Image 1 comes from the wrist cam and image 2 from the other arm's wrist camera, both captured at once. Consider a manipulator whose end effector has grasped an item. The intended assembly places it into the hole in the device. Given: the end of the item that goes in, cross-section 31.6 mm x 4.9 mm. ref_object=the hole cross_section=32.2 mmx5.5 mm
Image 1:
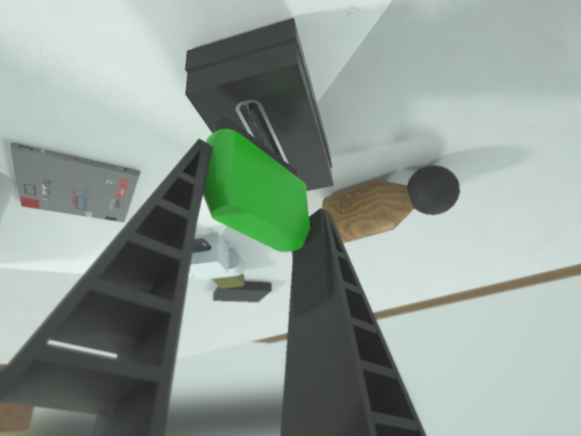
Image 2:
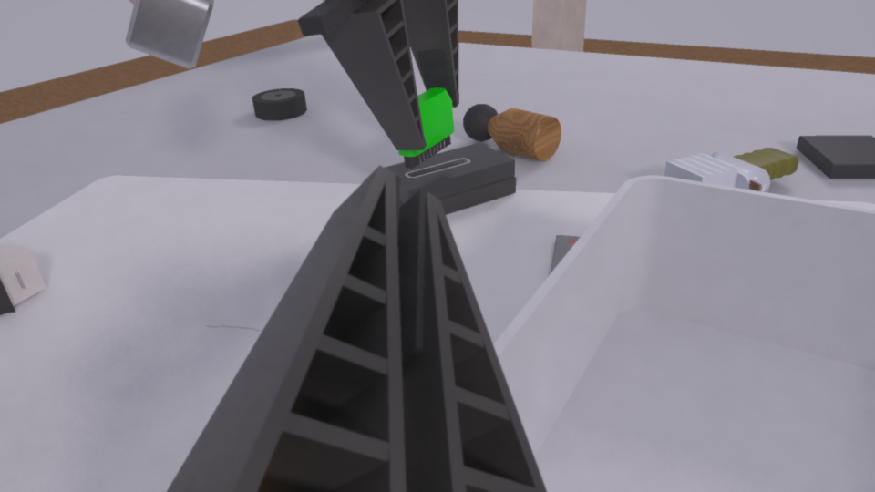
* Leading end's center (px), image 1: (260, 149)
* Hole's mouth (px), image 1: (265, 140)
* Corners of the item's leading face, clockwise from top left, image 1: (212, 123), (225, 114), (299, 171), (287, 178)
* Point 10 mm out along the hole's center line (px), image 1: (266, 165)
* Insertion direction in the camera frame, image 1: [-0.07, -0.88, 0.47]
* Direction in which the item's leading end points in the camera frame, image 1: [-0.05, -0.85, 0.52]
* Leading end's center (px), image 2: (428, 155)
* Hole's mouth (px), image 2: (438, 167)
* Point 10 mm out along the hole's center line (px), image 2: (437, 147)
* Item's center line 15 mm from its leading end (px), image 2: (425, 124)
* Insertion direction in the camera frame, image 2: [0.05, 0.87, 0.49]
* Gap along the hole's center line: 0.76 cm
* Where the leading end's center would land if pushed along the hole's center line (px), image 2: (429, 170)
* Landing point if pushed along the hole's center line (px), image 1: (259, 129)

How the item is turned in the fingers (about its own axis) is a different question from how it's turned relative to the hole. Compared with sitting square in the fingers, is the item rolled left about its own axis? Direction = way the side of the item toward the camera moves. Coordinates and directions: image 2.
Yes

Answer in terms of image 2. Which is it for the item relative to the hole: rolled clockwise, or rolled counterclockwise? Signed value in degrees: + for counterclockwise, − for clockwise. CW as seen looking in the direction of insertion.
23

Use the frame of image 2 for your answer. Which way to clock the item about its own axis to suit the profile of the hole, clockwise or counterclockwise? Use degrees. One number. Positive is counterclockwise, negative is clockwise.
-23

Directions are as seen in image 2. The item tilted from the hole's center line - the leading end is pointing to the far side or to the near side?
Far side

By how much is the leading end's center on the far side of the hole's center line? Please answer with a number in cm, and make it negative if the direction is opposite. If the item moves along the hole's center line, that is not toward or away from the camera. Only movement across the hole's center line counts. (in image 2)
-0.26

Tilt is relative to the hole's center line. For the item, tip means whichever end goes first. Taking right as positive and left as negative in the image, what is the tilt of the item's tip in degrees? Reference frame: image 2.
3°

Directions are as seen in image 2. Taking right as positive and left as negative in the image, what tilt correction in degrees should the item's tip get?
-3°
